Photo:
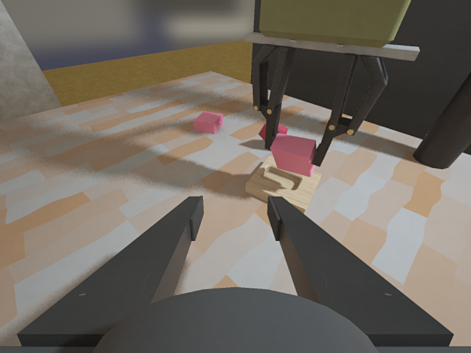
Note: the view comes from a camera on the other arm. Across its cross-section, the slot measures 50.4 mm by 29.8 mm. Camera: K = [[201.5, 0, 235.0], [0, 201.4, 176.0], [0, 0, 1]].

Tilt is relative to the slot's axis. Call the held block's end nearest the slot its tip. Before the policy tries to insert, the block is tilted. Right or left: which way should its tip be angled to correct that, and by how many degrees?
Left, 13 degrees

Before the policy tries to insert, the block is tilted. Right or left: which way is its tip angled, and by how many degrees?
Right, 13 degrees

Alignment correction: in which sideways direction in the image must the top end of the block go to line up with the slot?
Right

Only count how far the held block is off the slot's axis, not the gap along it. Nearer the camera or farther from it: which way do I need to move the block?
Farther from it.

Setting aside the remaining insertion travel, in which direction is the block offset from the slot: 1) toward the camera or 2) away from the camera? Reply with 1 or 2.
1

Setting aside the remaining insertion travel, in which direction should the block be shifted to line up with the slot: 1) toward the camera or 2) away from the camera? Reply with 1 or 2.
2

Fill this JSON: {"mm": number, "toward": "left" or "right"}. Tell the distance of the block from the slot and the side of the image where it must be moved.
{"mm": 15.3, "toward": "left"}

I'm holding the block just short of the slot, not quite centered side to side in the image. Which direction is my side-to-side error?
Rightward.

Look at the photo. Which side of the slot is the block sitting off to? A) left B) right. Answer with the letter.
B

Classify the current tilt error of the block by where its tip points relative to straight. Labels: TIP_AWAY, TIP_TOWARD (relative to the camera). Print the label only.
TIP_AWAY
